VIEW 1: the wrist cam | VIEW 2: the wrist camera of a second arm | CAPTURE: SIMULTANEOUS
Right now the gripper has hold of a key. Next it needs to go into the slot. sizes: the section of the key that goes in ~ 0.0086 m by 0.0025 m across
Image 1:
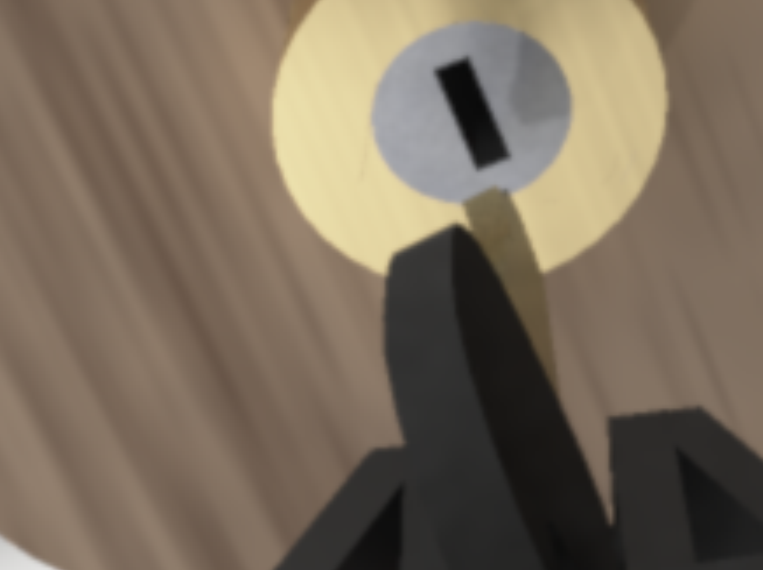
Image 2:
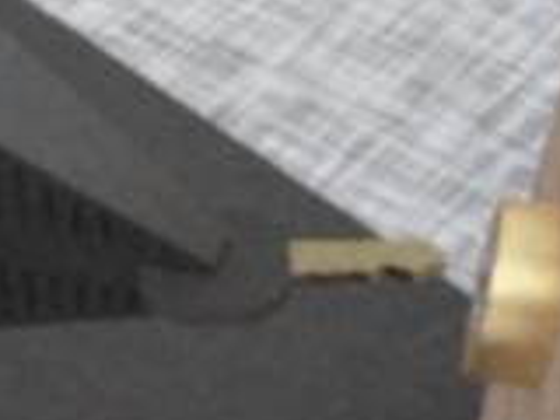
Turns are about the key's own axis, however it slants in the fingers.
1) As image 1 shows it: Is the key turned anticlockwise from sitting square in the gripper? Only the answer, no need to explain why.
yes
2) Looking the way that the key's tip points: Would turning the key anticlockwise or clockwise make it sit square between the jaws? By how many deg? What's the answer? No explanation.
20 degrees clockwise
